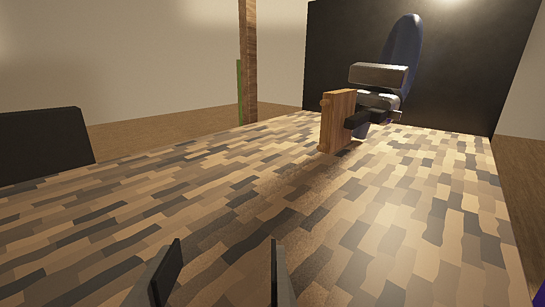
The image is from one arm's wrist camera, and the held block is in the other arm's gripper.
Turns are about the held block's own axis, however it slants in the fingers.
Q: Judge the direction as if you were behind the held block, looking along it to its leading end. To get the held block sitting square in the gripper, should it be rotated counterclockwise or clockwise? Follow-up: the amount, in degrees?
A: 5 deg counterclockwise
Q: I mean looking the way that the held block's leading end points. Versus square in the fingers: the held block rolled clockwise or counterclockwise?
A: Clockwise
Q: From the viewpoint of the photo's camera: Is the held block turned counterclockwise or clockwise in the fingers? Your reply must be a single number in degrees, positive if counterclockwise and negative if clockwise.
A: 5
